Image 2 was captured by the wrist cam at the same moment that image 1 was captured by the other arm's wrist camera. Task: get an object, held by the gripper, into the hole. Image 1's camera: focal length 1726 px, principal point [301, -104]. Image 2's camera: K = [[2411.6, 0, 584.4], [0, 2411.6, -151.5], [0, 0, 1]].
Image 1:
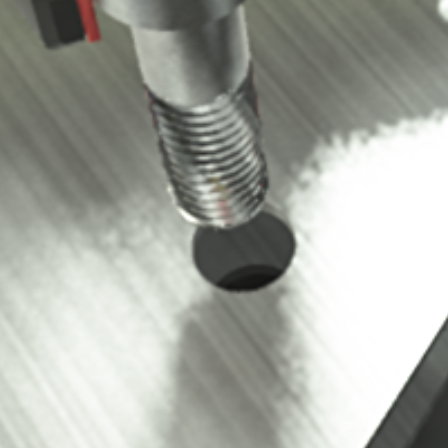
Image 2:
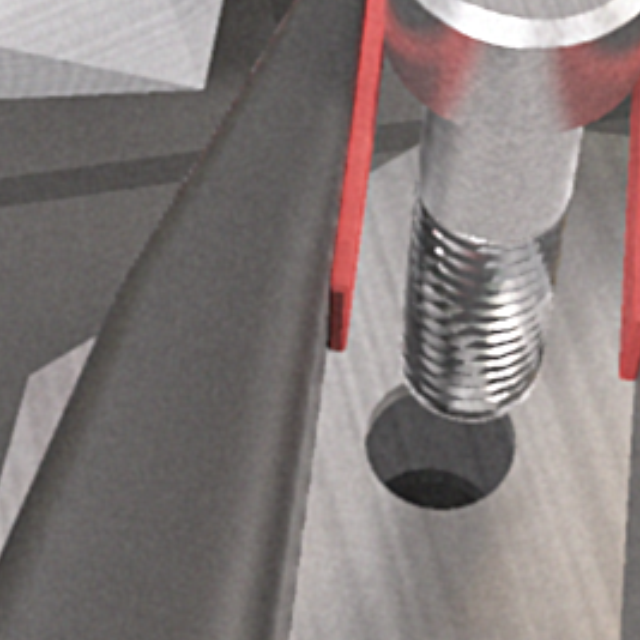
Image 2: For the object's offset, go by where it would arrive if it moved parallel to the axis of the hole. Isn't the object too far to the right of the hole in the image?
Yes
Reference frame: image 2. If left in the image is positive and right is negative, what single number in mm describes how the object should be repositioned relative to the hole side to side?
+1.3 mm
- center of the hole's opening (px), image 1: [243, 244]
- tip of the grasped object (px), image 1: [219, 187]
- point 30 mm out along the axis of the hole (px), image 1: [213, 78]
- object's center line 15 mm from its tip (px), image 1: [203, 101]
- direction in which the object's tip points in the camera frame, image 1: [0.07, 0.65, 0.76]
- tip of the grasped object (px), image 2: [469, 361]
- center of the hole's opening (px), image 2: [440, 441]
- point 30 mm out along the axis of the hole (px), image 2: [471, 202]
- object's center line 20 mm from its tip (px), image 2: [492, 193]
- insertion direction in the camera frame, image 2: [-0.11, 0.68, 0.72]
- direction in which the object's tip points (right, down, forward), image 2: [-0.11, 0.68, 0.72]
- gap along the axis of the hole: 11.6 mm
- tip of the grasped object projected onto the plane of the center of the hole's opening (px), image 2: [457, 445]
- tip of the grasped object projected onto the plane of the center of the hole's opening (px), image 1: [231, 246]
